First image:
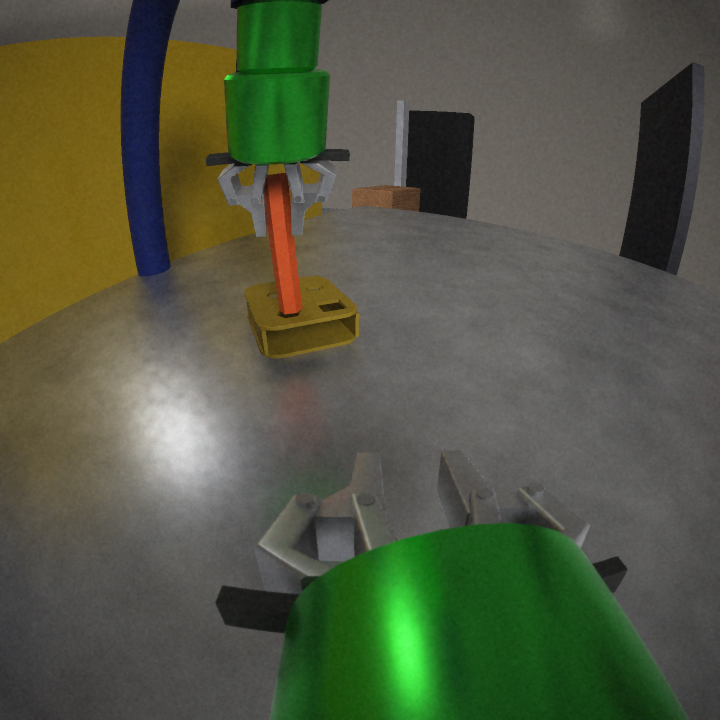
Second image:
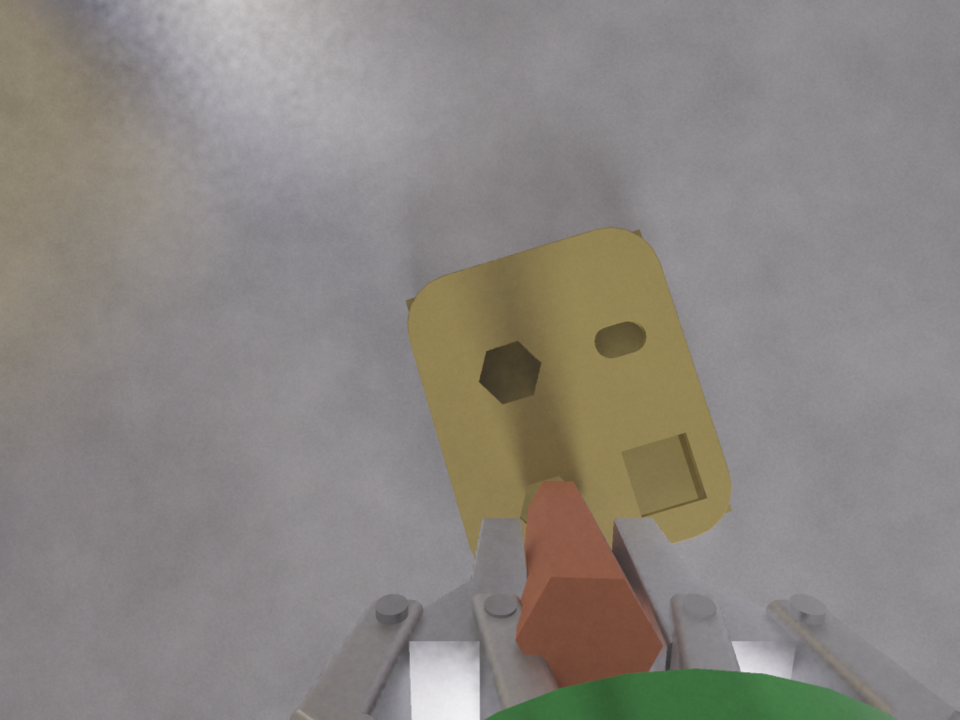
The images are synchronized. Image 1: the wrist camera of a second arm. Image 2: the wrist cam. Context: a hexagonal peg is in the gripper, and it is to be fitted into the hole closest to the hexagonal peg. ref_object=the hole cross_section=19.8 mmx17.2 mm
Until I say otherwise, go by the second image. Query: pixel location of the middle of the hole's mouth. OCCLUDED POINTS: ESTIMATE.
[551, 508]

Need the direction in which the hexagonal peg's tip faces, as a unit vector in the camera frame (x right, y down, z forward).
[0.10, 0.09, 0.99]

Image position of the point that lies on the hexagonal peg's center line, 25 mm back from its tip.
[561, 523]

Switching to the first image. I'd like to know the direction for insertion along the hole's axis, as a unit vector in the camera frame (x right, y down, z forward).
[-0.02, 0.84, 0.54]

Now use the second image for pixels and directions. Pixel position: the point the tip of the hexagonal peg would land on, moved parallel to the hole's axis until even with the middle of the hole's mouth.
[557, 506]

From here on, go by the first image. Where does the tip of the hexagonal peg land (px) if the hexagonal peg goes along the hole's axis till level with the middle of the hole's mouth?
[291, 312]

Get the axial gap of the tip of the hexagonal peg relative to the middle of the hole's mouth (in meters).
0.002

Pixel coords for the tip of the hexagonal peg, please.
[291, 309]

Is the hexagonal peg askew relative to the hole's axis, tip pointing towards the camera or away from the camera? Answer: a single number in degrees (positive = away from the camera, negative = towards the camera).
-1

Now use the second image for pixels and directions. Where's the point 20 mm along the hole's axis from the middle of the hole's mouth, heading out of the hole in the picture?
[558, 522]

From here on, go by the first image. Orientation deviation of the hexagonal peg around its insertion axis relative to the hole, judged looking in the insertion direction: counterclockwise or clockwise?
clockwise

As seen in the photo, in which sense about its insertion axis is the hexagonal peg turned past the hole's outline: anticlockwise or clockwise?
clockwise

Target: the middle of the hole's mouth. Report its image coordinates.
[288, 312]

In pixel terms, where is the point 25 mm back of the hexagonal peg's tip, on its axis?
[286, 279]

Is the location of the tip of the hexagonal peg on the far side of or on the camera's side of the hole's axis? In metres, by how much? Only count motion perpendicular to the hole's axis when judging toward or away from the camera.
0.001 m to the far side

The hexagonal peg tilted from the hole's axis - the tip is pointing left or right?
Right

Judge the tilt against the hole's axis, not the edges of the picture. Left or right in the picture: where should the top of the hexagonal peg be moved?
Right

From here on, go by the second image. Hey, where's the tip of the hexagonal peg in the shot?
[558, 507]

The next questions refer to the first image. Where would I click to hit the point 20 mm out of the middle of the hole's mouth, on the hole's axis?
[287, 288]

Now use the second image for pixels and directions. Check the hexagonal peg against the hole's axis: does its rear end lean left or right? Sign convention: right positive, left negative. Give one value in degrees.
-4
